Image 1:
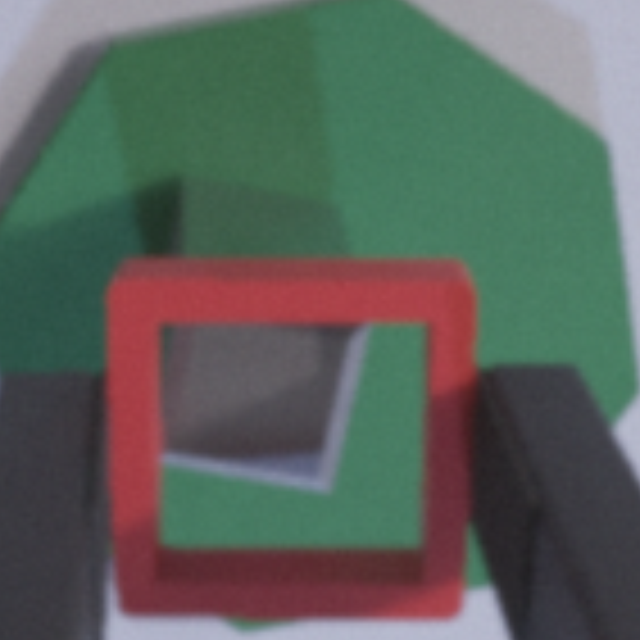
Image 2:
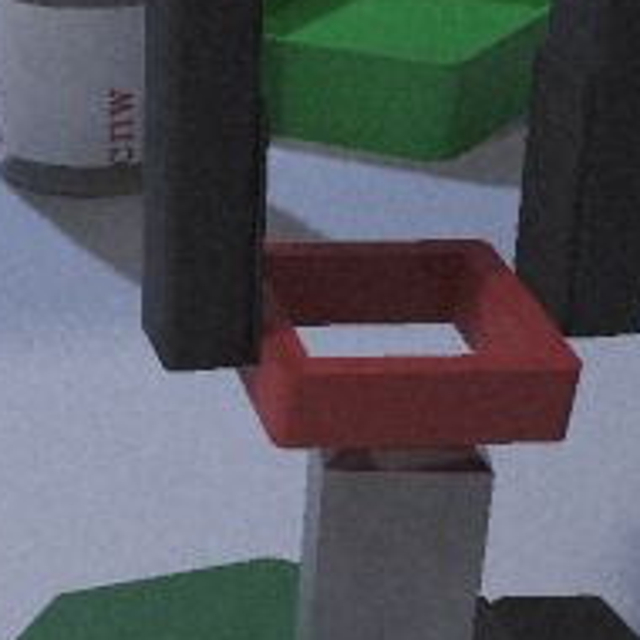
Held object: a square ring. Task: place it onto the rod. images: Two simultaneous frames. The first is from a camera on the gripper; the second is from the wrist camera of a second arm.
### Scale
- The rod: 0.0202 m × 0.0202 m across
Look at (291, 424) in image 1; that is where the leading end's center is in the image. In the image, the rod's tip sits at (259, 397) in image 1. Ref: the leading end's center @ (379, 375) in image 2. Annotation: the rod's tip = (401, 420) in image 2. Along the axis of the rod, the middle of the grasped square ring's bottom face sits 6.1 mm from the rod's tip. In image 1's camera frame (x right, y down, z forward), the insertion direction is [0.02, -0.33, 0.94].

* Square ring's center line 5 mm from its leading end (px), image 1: (291, 440)
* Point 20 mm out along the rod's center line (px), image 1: (266, 474)
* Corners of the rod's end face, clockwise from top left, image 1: (198, 312), (350, 340), (317, 480), (169, 453)
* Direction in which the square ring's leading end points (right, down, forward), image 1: [0.07, -0.27, 0.96]
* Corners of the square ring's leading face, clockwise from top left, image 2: (207, 313), (473, 308), (570, 443), (273, 451)
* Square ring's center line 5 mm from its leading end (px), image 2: (385, 338)
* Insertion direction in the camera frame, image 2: [0.04, 0.87, 0.50]
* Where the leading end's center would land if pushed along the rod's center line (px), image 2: (375, 420)
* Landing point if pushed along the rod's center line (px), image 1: (288, 403)

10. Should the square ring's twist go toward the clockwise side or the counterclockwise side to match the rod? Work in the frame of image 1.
clockwise

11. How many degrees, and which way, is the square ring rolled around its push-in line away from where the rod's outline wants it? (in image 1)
12° counterclockwise.

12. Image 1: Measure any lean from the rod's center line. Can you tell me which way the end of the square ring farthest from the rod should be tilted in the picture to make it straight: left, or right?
Right

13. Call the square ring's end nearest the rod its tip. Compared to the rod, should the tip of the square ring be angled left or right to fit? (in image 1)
Left.

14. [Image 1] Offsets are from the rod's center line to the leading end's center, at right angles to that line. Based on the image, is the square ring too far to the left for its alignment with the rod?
No

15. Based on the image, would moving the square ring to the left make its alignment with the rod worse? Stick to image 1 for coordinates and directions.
No

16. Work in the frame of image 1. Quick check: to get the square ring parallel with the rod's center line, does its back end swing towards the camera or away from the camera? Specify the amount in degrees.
Away, 4°

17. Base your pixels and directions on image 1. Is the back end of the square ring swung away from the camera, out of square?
No
